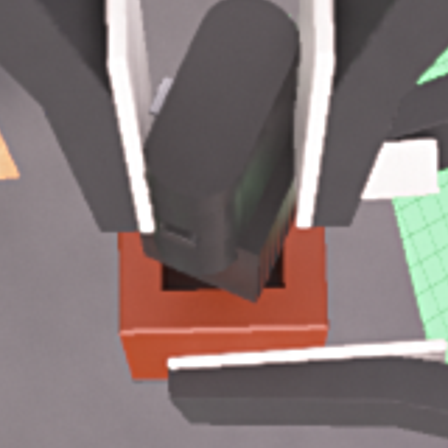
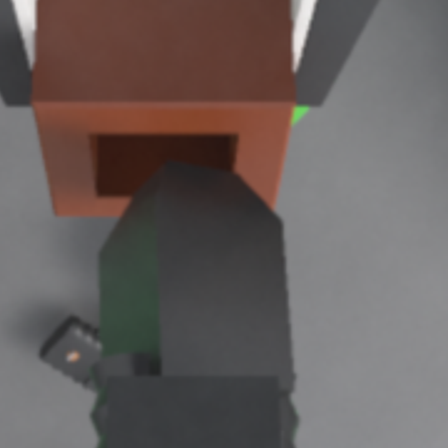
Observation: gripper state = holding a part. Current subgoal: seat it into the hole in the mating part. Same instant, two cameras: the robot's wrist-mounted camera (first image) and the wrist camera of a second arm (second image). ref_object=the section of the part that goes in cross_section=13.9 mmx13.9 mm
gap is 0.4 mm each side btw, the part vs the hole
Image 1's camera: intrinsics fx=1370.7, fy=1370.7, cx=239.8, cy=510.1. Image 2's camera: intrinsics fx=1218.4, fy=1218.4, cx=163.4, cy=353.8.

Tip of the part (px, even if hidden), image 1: (225, 242)
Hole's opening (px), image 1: (221, 230)
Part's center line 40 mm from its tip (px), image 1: (221, 99)
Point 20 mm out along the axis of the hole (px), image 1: (219, 161)
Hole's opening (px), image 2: (163, 167)
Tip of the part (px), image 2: (185, 183)
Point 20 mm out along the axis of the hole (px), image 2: (163, 350)
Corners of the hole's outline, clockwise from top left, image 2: (88, 132), (239, 132), (231, 198), (96, 198)
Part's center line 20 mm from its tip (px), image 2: (194, 369)
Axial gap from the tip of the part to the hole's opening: 0.0021 m
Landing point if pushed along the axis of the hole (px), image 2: (185, 165)
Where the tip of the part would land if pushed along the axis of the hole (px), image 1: (225, 248)

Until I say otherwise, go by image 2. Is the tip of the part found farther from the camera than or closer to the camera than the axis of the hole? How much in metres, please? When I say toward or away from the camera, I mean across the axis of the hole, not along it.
Closer, 0.0004 m

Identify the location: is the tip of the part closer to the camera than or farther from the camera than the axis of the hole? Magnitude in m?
Closer, 0.0004 m

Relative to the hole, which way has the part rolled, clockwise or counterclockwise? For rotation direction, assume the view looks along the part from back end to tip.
Clockwise

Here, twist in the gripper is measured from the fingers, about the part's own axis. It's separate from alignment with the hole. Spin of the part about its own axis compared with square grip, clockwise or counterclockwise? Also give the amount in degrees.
Clockwise, 25.4°

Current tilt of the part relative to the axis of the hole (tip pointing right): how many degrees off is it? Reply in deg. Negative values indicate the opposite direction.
-2.1

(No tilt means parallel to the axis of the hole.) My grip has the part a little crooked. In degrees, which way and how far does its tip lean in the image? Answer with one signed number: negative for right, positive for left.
2.1°

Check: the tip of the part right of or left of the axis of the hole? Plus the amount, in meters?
Right, 0.0022 m
